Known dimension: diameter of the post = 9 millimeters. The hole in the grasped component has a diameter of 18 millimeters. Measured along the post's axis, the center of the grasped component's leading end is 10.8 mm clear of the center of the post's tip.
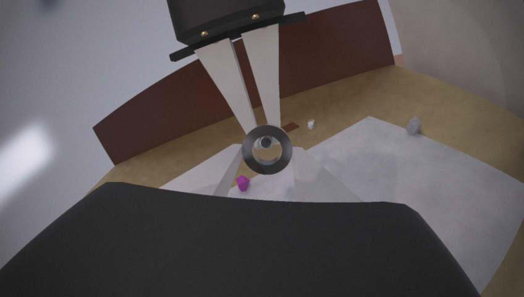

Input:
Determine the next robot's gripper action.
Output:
It's lined up and straight, so slide it straight on.
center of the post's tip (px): (266, 142)
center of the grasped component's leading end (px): (267, 146)
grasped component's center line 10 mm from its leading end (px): (267, 150)
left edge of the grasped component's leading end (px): (244, 146)
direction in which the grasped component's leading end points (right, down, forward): [0.08, -0.17, 0.98]
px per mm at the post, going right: 1.4
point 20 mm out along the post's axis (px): (264, 148)
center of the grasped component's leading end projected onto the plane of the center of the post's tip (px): (268, 143)
